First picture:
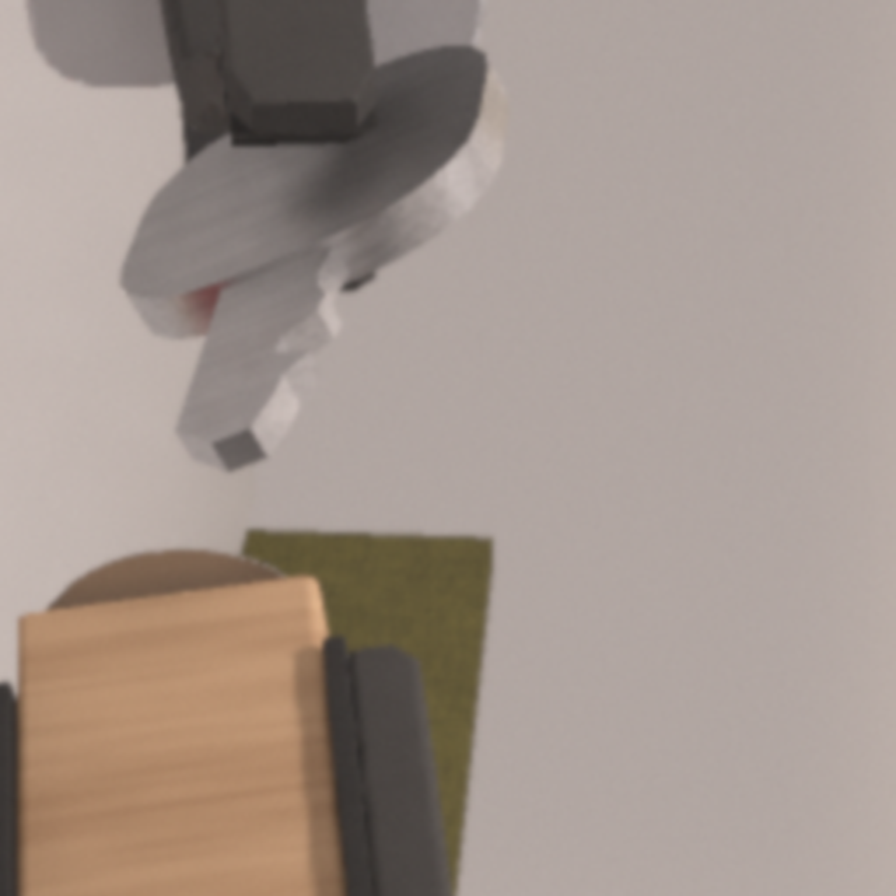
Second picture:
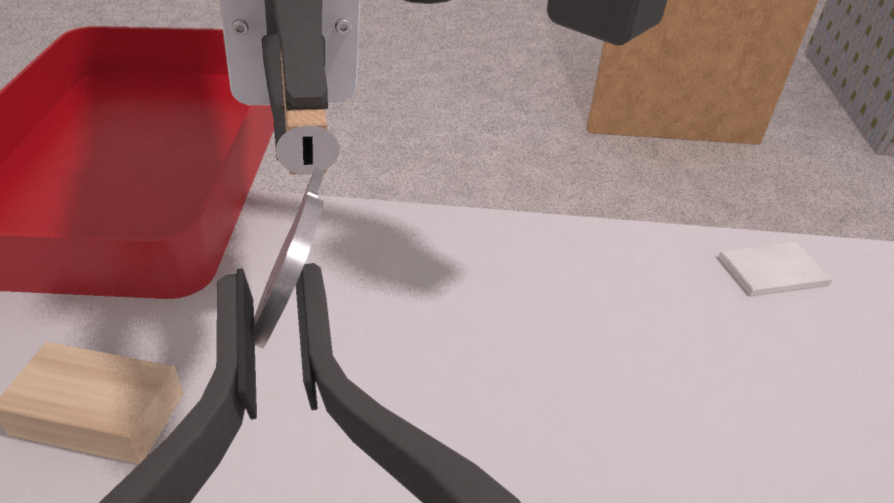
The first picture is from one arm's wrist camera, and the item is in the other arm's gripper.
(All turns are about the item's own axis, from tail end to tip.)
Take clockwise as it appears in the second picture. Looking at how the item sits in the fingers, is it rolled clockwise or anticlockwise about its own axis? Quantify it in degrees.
clockwise, 29 degrees

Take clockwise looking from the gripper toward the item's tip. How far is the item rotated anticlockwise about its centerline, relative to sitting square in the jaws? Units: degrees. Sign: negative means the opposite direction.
-29

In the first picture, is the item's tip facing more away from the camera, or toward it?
toward

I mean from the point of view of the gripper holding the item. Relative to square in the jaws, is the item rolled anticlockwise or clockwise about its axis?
clockwise

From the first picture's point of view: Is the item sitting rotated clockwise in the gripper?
no
